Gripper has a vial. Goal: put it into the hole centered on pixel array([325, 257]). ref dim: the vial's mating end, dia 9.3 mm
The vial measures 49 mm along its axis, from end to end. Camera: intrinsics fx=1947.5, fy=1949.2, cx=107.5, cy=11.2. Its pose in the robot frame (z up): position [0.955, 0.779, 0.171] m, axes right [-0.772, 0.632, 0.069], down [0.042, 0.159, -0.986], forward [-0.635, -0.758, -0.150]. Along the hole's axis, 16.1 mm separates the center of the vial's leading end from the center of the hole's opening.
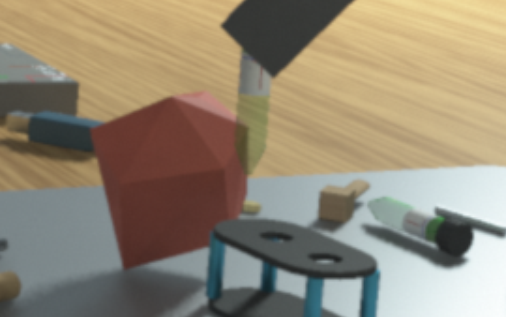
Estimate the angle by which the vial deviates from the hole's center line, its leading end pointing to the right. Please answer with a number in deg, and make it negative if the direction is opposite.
1
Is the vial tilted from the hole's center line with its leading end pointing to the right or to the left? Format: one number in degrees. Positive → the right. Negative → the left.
1
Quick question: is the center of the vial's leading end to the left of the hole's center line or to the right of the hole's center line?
Left
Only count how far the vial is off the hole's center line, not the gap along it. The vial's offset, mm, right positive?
-24.2 mm
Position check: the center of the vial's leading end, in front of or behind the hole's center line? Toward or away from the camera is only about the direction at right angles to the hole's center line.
Behind
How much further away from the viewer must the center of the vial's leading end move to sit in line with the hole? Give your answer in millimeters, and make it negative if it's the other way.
-26.1
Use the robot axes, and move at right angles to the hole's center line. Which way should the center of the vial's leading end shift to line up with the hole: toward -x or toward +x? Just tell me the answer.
+x
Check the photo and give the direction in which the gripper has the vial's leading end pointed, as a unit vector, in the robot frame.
[0.03, 0.04, -1.00]
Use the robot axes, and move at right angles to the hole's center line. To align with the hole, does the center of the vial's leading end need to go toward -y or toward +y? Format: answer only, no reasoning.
+y
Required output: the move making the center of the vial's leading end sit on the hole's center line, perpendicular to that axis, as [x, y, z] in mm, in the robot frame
[1.8, 35.5, 0.0]
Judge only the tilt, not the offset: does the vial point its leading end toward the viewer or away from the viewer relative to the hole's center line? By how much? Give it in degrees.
Toward, 3°
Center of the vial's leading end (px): (248, 174)
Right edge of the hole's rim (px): (343, 259)
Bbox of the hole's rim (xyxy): [307, 252, 343, 262]
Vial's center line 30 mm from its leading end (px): (255, 73)
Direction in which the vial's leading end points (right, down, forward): [-0.06, 0.99, 0.10]
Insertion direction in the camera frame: [-0.07, 0.99, 0.15]
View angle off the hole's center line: 75°
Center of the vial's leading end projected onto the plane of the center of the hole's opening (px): (243, 226)
